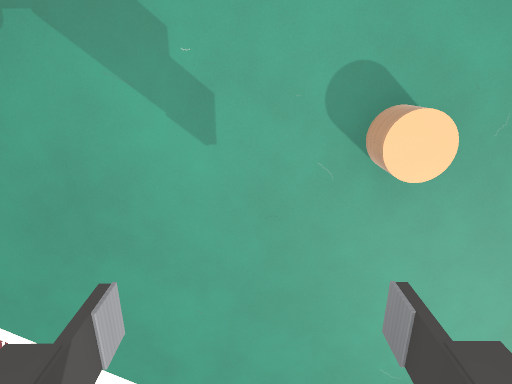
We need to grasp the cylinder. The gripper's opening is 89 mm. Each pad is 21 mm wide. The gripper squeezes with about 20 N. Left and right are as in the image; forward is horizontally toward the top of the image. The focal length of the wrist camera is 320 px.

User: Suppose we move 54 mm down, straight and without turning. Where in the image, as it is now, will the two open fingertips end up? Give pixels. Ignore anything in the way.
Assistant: (163, 235) and (343, 234)

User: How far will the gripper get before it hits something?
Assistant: All the way
